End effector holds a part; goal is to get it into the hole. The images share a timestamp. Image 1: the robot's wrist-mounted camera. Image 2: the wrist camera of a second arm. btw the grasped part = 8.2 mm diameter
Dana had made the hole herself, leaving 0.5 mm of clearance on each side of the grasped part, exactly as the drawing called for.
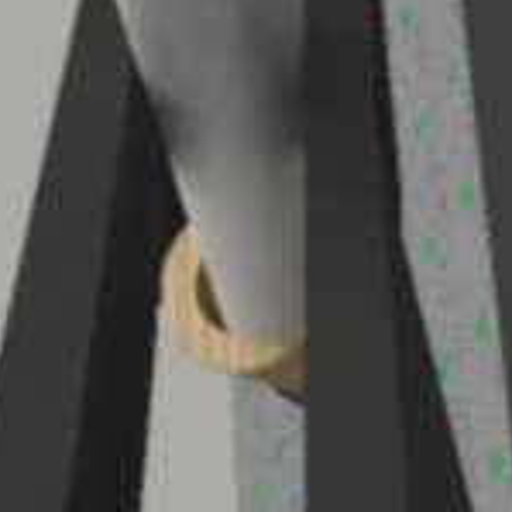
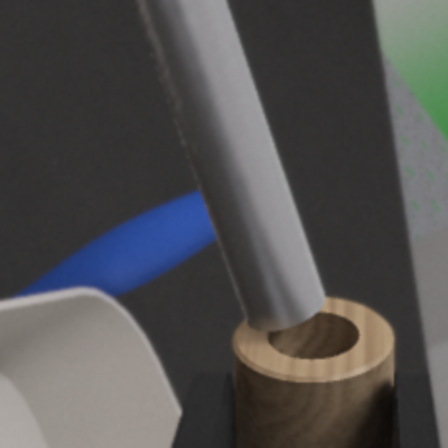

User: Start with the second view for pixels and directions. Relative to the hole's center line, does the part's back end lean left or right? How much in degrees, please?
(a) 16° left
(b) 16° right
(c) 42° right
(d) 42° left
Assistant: a
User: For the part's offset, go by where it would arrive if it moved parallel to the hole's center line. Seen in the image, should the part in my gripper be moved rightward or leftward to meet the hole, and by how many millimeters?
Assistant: Rightward, 3 mm
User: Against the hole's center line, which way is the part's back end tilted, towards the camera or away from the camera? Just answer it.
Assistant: away
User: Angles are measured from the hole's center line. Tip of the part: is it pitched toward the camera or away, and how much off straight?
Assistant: Toward, 3°
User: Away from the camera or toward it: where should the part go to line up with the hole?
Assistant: Toward it
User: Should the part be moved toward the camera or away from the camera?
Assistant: toward the camera
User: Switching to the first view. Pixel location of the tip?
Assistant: (264, 302)
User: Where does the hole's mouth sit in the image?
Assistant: (240, 284)
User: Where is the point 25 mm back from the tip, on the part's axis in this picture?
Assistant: (259, 272)
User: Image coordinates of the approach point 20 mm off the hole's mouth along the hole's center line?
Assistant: (171, 258)
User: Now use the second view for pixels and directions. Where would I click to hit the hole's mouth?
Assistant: (313, 334)
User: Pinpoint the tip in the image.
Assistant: (285, 309)
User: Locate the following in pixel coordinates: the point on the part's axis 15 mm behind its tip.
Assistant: (239, 176)
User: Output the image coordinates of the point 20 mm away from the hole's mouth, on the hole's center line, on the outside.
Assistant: (310, 150)
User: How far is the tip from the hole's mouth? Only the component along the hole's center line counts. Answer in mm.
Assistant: 2 mm
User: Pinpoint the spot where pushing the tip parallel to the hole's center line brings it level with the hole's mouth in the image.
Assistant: (286, 323)
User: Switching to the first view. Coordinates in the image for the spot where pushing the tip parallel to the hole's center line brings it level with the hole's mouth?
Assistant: (269, 304)
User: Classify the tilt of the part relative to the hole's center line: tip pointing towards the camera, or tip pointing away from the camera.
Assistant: away
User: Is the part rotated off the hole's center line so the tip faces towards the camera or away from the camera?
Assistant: away
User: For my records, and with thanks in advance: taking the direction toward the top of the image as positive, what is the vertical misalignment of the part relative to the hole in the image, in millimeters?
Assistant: -1 mm
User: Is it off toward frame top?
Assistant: No
